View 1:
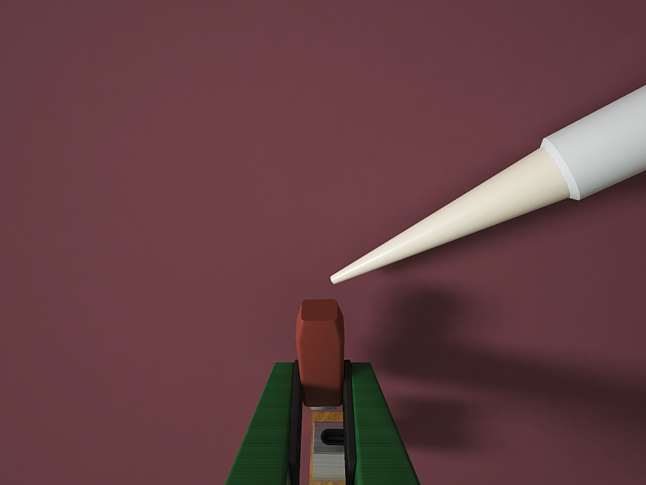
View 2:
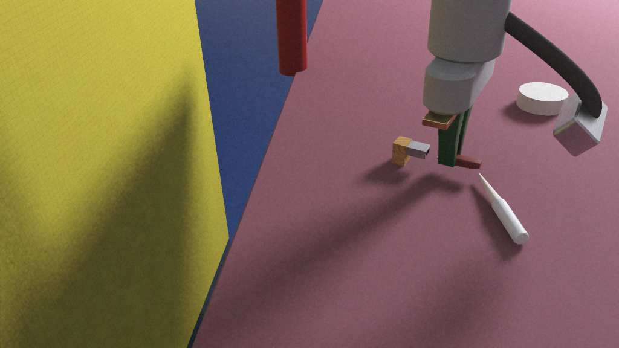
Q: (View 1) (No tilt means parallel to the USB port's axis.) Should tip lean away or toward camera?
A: toward

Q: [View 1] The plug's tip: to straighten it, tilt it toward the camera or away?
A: Toward, by 2°.

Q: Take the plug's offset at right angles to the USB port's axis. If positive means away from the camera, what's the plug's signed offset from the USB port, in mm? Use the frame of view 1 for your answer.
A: +4.0 mm

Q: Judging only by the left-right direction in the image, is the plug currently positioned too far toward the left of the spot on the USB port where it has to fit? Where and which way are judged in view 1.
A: Yes
